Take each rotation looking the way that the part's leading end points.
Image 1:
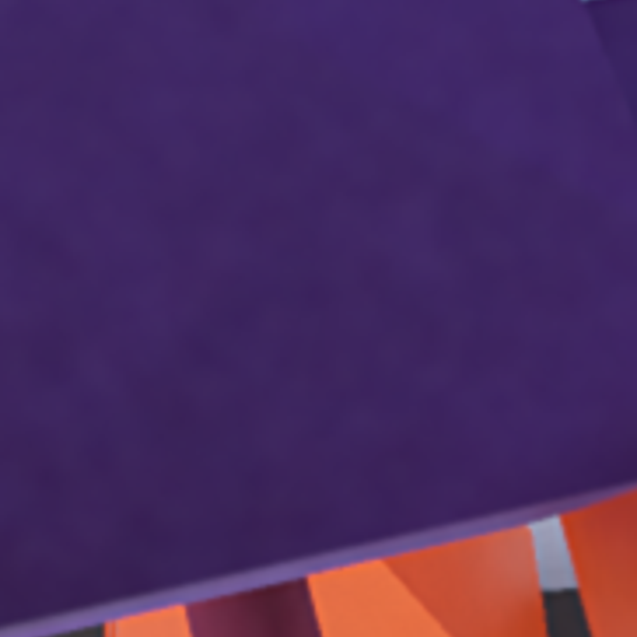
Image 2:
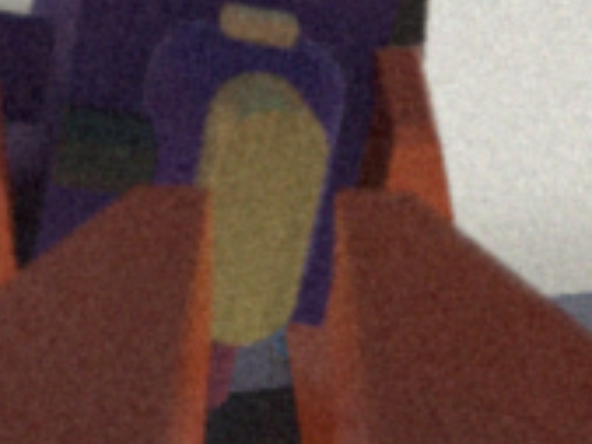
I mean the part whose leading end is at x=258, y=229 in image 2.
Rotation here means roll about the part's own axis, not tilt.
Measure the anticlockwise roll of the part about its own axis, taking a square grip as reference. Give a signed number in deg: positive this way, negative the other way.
15

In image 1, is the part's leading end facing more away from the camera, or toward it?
Away
